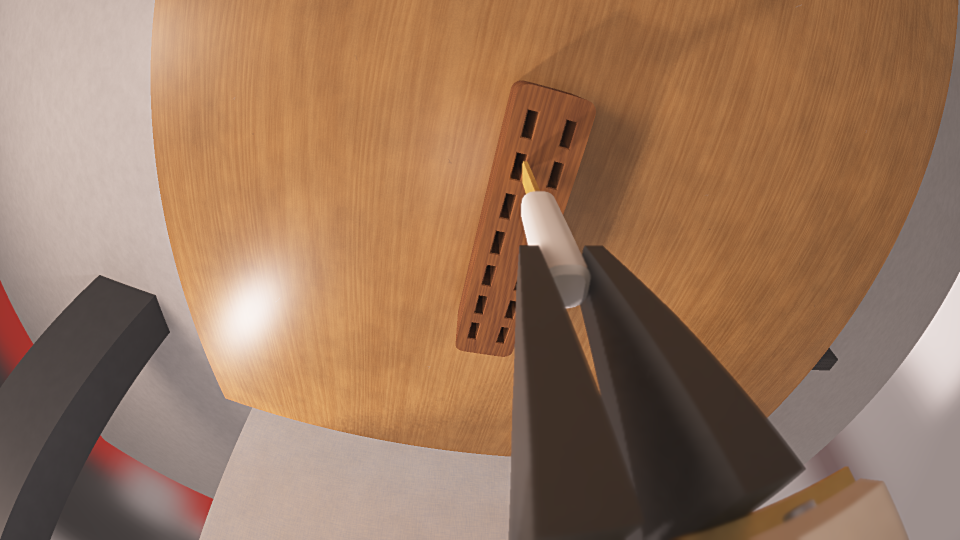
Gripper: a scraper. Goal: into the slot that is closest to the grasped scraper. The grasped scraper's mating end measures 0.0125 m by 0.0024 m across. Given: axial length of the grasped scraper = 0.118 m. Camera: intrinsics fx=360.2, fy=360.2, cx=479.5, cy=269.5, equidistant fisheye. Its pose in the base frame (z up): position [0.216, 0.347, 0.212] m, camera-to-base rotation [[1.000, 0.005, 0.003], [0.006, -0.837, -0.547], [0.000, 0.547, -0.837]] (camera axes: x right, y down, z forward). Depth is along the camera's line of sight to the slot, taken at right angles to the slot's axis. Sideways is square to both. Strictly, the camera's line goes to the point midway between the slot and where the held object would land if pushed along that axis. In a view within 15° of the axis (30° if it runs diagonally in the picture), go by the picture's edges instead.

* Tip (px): x=523, y=168
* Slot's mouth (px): x=518, y=166
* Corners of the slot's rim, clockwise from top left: x=517, y=152, x=527, y=154, x=520, y=180, x=510, y=178
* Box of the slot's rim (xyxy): [510, 152, 527, 180]
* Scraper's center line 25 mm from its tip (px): x=528, y=182
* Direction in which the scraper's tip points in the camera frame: [0.00, -0.55, 0.84]
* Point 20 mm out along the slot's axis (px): x=522, y=177
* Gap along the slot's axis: 1.3 mm
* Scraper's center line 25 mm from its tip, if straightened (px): x=528, y=182
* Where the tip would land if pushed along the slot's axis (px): x=523, y=167
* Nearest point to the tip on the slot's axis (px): x=518, y=167

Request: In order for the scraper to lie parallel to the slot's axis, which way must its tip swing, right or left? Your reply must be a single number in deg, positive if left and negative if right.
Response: 0

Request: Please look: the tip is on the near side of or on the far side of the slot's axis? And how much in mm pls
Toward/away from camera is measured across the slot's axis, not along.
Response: 1.3 mm to the far side

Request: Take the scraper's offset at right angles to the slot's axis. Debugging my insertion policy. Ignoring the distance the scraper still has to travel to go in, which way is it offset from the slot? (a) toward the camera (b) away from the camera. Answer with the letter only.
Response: b

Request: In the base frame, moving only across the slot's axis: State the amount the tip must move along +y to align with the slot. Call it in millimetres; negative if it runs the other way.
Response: 0.4

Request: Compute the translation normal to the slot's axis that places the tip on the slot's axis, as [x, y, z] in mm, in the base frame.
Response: [-2.6, 0.4, 0.0]

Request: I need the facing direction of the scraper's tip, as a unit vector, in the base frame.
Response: [0.00, 0.00, -1.00]

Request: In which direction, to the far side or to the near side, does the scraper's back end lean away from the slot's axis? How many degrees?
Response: 0°

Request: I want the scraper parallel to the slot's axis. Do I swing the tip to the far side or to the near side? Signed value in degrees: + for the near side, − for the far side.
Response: 0

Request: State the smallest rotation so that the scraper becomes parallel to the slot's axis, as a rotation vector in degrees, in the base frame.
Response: [0, 0, 0]

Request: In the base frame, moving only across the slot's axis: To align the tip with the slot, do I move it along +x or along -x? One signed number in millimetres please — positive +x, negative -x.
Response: -2.6

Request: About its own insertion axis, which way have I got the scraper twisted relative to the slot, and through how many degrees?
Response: Counterclockwise, through 13 degrees.
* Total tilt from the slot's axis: 0°
